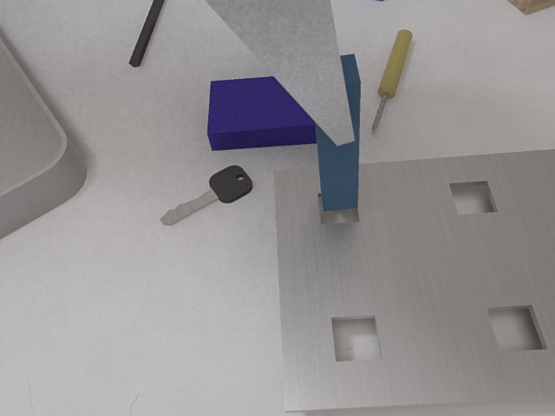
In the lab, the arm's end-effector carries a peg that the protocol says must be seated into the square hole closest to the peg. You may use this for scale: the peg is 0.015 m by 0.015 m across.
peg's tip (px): (338, 196)
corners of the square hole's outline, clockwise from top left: (317, 193), (354, 190), (359, 221), (320, 224)
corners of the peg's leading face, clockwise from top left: (320, 185), (353, 181), (357, 208), (323, 211)
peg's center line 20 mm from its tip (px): (337, 166)
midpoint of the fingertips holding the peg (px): (341, 112)
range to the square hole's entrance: 21.3 cm
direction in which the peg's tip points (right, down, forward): [0.13, 0.58, 0.80]
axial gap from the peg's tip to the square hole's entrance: 5.4 mm
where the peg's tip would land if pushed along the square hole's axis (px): (338, 203)
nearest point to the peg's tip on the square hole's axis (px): (338, 200)

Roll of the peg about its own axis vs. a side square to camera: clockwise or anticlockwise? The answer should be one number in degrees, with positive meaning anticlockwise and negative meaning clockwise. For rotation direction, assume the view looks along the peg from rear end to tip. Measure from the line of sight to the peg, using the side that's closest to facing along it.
5.0

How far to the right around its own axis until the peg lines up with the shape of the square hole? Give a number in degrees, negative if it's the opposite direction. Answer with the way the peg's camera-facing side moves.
0.0

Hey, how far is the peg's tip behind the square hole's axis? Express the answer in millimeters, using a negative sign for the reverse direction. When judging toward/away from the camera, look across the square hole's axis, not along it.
2.2

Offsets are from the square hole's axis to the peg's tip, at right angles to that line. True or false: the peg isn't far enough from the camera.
False

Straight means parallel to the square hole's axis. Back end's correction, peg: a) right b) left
a

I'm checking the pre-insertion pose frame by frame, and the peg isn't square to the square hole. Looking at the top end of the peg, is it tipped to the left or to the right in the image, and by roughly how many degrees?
To the left, about 3.5°
